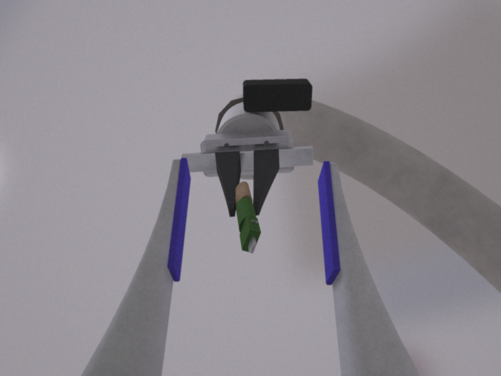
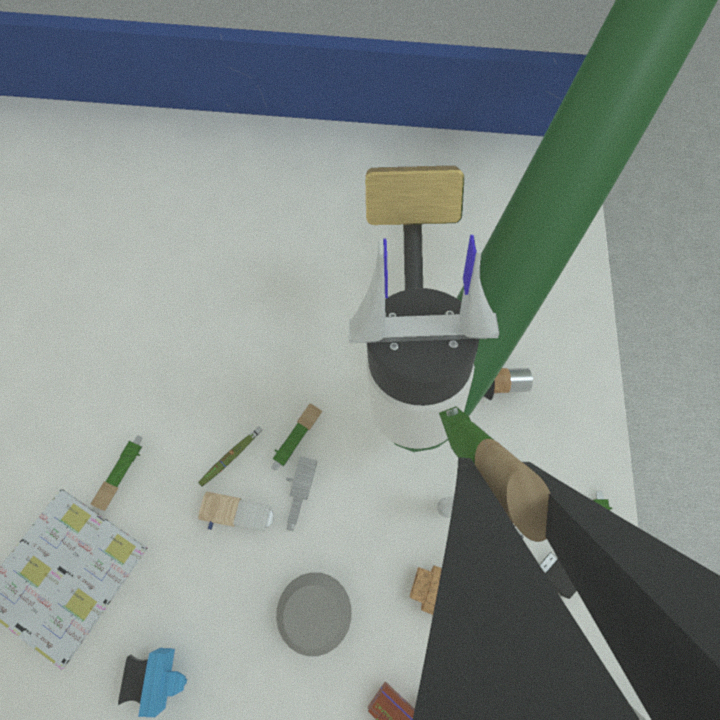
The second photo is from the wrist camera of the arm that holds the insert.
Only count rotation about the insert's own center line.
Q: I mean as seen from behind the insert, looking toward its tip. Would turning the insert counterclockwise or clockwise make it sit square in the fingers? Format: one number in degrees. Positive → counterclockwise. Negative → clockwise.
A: -23
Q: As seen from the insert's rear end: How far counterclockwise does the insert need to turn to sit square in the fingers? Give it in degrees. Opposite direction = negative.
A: -23
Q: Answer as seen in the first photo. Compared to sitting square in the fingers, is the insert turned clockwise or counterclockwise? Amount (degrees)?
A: 23° clockwise
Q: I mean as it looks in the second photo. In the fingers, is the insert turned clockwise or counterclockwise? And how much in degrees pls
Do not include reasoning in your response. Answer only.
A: 23° counterclockwise
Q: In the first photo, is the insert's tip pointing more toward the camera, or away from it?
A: toward
